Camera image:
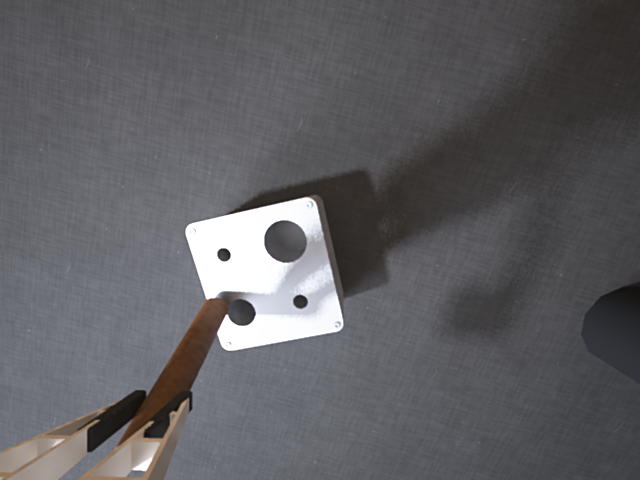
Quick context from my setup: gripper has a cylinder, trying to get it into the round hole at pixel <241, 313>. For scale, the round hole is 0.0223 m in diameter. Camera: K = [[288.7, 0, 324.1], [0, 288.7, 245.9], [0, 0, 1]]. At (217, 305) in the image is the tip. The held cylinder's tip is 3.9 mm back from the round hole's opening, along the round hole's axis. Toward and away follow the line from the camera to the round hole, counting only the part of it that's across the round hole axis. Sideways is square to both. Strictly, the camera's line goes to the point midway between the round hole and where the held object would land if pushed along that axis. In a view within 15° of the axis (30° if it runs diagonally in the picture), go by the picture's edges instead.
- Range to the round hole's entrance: 23.1 cm
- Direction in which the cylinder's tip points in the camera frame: [0.04, -0.49, 0.87]
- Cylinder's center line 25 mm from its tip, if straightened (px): (201, 320)
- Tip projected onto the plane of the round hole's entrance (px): (219, 303)
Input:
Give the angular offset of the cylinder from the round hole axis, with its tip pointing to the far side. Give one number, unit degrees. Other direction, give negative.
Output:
-13
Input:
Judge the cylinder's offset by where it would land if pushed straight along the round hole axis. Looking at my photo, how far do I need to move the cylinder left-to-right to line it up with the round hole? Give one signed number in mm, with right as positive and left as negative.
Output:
+17 mm
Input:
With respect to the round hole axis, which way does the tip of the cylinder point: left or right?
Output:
Left
